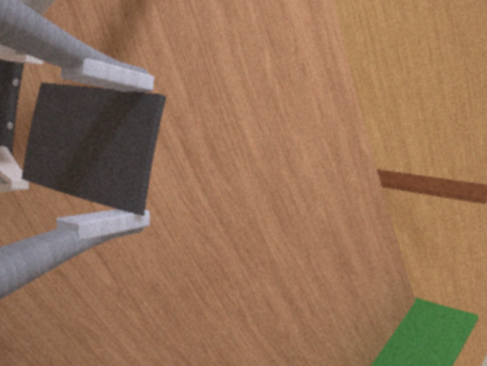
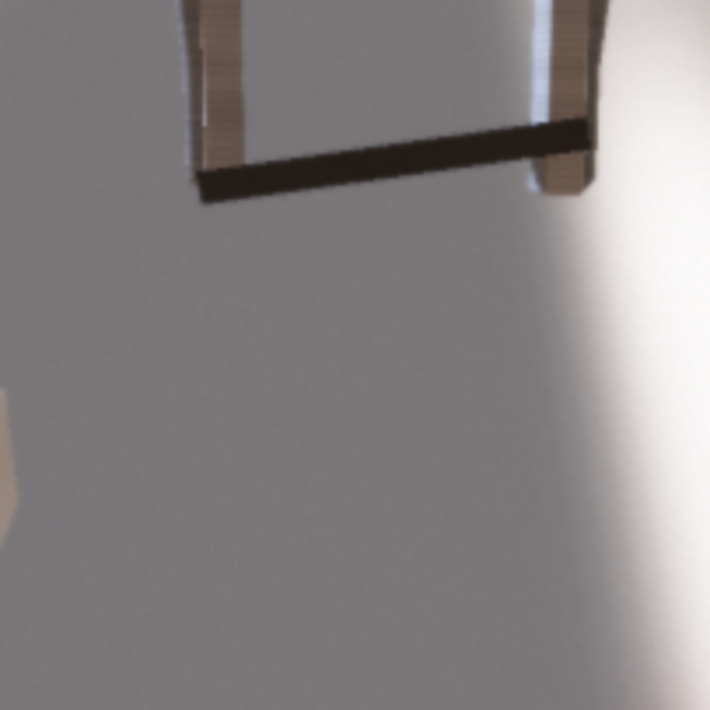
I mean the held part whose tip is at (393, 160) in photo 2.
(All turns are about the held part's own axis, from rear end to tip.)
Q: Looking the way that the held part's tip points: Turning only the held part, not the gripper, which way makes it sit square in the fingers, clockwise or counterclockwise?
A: counterclockwise
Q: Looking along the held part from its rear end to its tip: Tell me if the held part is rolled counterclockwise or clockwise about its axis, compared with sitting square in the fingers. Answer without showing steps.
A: clockwise
